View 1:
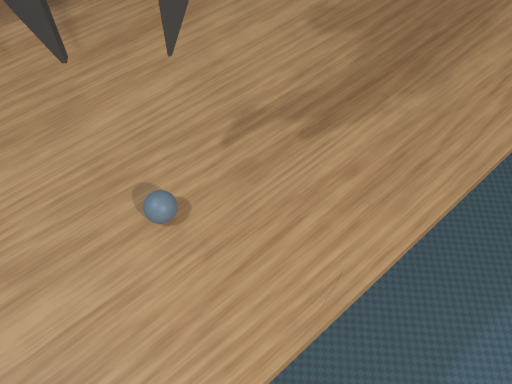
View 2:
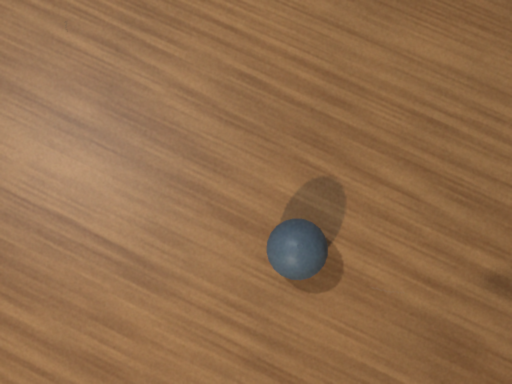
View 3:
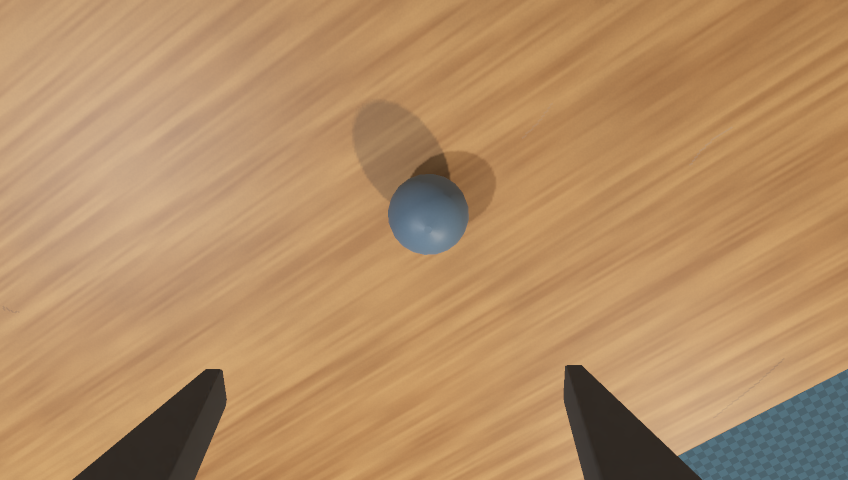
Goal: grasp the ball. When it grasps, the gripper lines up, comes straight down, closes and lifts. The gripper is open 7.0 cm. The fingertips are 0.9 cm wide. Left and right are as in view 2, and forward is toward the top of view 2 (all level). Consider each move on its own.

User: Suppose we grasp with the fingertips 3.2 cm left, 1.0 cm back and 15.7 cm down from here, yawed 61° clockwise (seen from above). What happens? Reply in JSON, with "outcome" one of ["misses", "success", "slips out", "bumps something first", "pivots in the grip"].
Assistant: {"outcome": "slips out"}

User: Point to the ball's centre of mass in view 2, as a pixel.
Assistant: [297, 249]

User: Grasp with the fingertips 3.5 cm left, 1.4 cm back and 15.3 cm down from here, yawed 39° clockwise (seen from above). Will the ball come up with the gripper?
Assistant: No

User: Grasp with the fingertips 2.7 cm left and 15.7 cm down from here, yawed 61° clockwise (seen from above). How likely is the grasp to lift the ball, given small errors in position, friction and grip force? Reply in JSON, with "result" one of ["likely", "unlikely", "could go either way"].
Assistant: {"result": "unlikely"}

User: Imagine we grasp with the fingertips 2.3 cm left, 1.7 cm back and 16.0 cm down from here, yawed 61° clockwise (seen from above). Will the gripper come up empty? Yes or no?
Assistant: No

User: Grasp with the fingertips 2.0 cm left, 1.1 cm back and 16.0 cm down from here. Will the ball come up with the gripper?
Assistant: Yes
